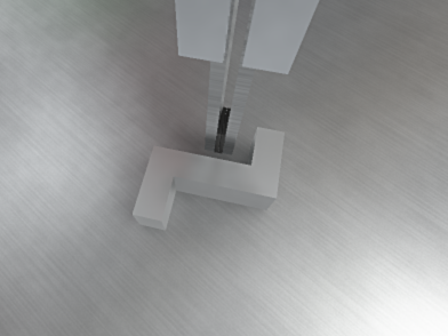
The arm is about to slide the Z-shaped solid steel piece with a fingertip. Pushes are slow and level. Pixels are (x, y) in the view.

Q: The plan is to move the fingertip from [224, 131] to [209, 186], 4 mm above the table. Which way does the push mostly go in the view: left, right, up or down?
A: down

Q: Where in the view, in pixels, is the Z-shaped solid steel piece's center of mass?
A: [211, 178]

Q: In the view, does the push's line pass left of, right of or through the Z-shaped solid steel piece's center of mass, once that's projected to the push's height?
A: Through it

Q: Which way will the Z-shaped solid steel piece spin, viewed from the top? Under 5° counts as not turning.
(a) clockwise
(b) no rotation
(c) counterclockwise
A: b
